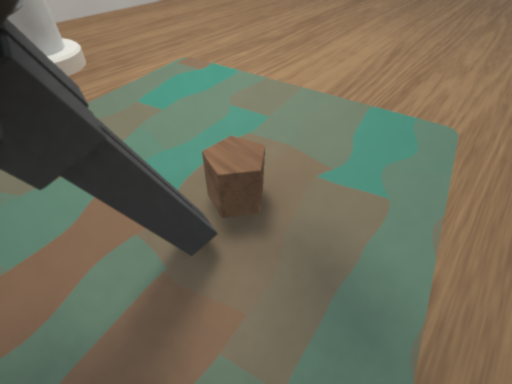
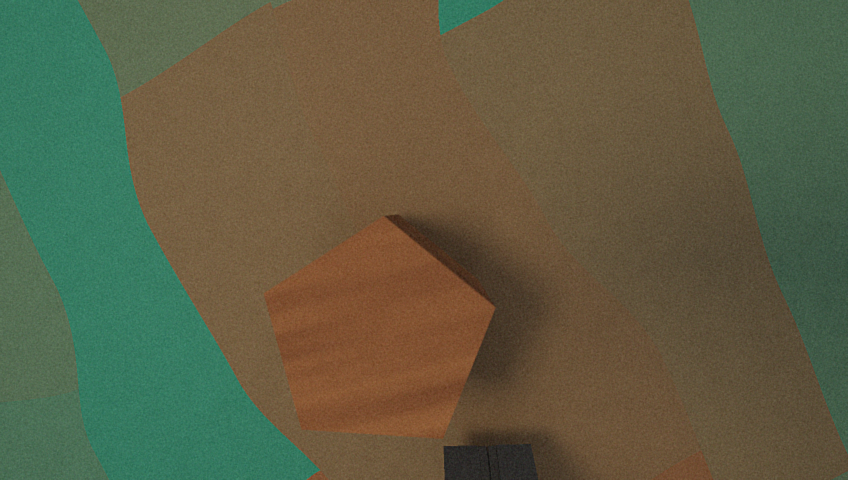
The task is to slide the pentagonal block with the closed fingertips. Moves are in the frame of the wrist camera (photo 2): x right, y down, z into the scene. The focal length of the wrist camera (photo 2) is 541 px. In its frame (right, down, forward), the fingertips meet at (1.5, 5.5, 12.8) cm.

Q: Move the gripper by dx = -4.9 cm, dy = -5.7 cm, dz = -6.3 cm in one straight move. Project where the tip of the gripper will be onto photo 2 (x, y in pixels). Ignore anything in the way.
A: (137, 221)

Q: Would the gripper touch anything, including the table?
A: Yes.
